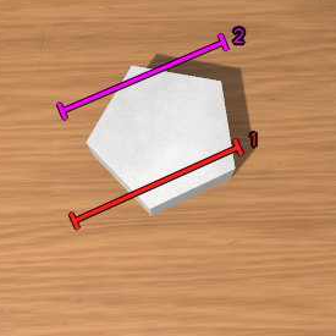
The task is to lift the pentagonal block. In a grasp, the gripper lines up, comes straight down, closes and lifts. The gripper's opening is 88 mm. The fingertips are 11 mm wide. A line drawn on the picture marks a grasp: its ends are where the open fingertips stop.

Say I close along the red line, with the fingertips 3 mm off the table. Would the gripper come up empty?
No
